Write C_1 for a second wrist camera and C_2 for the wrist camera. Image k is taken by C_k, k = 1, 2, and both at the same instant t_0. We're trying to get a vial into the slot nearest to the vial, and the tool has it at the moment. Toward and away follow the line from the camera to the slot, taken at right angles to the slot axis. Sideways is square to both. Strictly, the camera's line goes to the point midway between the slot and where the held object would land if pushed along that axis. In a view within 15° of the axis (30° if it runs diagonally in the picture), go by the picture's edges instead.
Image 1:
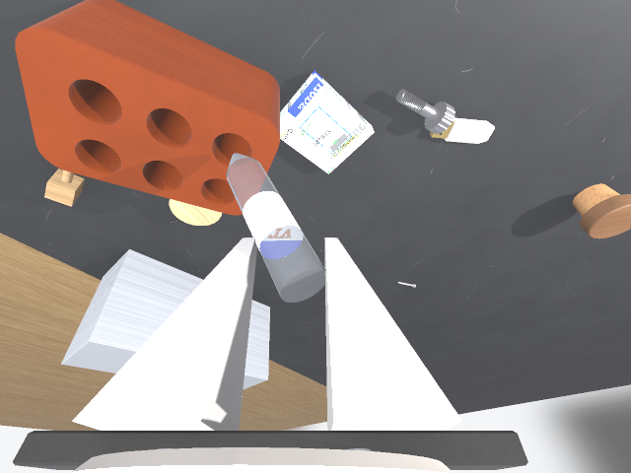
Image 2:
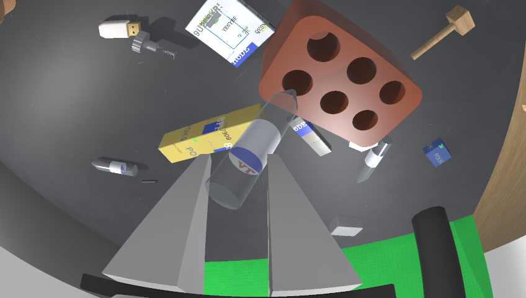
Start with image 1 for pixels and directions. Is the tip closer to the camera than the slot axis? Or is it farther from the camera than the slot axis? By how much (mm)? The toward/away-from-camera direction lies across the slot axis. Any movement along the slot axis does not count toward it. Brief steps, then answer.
Image 1: tip at [236, 156], slot at [232, 150]
Image 2: tip at [292, 92], slot at [297, 83]
Let g be the gap along the axis, d the offset away from image 1's camera, and s the offset to the right in image 1
s ≈ 2.4 mm
In image 1 it looks 2.3 mm out along the axis: 0.55 g + 0.83 d - 0.01 s = 2.3
In image 2 it looks 5.2 mm out along the axis: 0.53 g - 0.73 d - 0.42 s = 5.2
Solving: g = 8.1 mm, d = -2.6 mm
So: 2.6 mm closer
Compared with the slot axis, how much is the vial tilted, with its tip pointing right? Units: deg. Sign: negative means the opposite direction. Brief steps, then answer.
Tip at [236, 156]
50 mm back along its center line: [271, 222]
If it were straight, that would be at [222, 231]
The difference has a component of 45.7 px right
At about 2.65 px/mm, that's 45.7 / 2.65 = 17.2 mm
Its back end leans asin(17.2 / 50) = 20° that way, so its tip points left
So: -20
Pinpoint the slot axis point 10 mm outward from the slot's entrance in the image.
[229, 162]
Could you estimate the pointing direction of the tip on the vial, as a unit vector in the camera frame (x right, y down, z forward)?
[-0.44, -0.68, 0.59]
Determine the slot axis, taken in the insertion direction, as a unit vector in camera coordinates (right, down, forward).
[-0.08, -0.75, 0.66]
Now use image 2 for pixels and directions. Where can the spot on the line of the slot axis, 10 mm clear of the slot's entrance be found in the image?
[298, 92]
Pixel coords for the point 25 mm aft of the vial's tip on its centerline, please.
[277, 114]
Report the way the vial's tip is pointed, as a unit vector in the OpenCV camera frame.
[0.44, -0.67, 0.60]
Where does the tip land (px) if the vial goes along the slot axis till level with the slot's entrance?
[292, 85]
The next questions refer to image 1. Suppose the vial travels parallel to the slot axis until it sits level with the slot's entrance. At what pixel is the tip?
[237, 147]
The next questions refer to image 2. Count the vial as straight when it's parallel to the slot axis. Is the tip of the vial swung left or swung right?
It's swung right.
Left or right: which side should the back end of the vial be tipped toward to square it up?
Right
